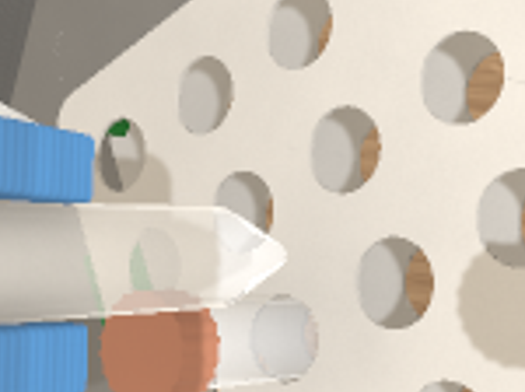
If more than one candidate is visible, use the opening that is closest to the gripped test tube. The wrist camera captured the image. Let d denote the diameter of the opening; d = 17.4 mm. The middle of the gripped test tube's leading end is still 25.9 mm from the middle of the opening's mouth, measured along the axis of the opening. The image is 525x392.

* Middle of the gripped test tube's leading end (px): (277, 255)
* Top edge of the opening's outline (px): (393, 236)
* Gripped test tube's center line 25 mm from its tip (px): (168, 258)
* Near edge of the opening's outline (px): (433, 283)
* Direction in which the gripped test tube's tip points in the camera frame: [0.65, 0.04, 0.76]
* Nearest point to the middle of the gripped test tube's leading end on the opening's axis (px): (311, 283)
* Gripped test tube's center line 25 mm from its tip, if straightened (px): (176, 252)
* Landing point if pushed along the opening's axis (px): (361, 258)
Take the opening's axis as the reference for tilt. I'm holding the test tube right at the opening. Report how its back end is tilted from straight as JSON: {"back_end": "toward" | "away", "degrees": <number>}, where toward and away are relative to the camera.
{"back_end": "away", "degrees": 3.8}
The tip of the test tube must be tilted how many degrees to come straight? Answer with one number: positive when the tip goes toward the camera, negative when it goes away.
-3.8°
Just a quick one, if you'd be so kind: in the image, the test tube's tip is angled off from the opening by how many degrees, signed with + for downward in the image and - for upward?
-2.1°
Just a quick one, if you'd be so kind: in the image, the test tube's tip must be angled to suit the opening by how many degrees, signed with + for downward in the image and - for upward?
+2.1°
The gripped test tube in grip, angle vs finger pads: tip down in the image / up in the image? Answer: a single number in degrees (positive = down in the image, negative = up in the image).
-2.1
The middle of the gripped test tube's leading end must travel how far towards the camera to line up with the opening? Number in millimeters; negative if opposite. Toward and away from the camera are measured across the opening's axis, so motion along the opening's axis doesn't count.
7.3
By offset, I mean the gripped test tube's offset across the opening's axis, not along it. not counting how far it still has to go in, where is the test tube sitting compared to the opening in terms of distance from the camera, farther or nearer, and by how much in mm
farther, 7.3 mm
